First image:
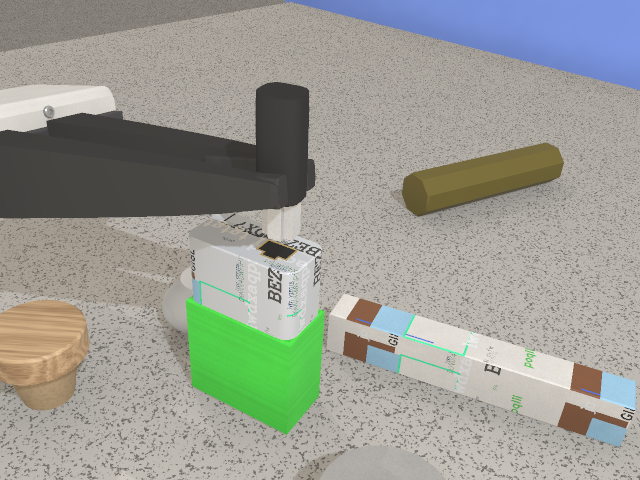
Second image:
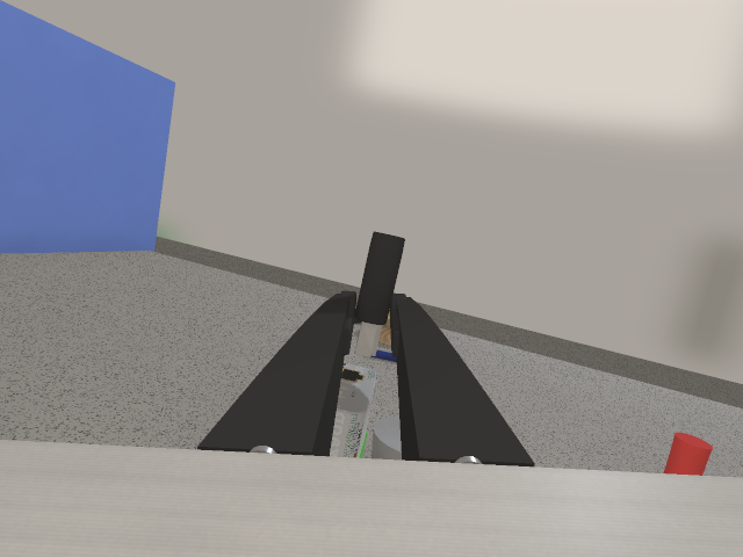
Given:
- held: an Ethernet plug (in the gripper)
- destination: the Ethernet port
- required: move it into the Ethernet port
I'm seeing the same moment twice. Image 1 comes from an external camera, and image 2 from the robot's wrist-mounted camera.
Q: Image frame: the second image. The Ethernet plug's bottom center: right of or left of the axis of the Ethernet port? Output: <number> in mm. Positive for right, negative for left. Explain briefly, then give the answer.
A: Bottom at (362, 352), Ethernet port at (349, 374)
Gap along the axis ≈ 10.1 mm
Pushed straight in, it lands at (358, 373)
Its miss has a component of 8.4 px right
Scale that way ≈ 2.3 px/mm
Offset = 8.4 / 2.3 = 3.7 mm
Answer: +3.7
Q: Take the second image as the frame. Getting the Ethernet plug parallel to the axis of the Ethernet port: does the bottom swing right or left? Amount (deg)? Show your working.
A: Bottom at (362, 352)
50 mm back along its center line: (388, 239)
If it were straight, that would be at (385, 239)
The difference has a component of 2.6 px right
At about 2.39 px/mm, that's 2.6 / 2.39 = 1.1 mm
Its upper end leans asin(1.1 / 50) = 1° that way, so its bottom points left
Answer: 1 deg right
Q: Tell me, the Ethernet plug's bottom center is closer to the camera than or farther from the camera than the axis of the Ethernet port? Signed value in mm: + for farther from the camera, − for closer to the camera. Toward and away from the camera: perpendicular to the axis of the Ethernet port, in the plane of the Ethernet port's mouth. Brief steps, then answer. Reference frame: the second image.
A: The second image: bottom at (362, 352), Ethernet port at (349, 374)
The first image: bottom at (281, 233), Ethernet port at (277, 249)
Let g be the gap along the axis, d the offset away from the second image's camera, and s the offset to the right in the second image
s ≈ 3.7 mm
In the second image it looks 10.6 mm out along the axis: 0.93 g + 0.36 d = 10.6
In the first image it looks 1.3 mm across the axis (right is positive): 0.88 d - 0.47 s = 1.3
Solving: g = 10.1 mm, d = 3.5 mm
Answer: +3.5
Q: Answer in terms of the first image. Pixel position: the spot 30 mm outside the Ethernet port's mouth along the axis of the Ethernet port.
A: (278, 175)
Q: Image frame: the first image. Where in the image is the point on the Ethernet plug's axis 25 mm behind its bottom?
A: (281, 169)
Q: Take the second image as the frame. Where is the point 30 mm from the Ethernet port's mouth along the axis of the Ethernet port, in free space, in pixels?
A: (362, 308)
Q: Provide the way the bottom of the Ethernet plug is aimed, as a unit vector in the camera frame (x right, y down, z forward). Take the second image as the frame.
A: [-0.21, 0.97, 0.14]
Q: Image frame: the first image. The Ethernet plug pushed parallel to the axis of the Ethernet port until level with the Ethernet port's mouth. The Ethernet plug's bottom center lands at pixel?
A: (280, 257)
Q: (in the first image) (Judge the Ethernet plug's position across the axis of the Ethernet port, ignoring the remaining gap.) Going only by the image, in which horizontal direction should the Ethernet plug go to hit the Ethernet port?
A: Leftward
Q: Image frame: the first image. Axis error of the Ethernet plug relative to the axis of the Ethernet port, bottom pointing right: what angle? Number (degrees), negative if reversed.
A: +1
